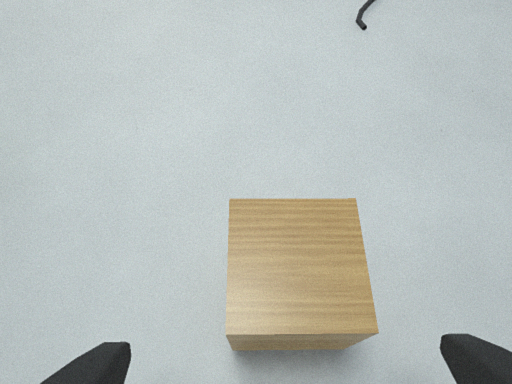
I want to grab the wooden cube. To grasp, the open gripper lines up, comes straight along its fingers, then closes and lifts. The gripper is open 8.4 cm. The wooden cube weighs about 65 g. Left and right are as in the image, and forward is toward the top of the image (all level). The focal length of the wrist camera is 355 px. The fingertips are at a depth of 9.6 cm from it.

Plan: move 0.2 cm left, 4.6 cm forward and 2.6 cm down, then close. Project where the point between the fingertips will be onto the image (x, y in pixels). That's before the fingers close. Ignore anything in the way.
(272, 228)

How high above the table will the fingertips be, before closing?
3.5 cm

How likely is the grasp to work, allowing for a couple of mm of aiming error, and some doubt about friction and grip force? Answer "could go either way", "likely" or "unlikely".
likely

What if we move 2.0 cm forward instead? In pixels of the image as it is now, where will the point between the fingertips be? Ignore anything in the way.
(284, 273)

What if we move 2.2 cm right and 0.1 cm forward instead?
(367, 342)
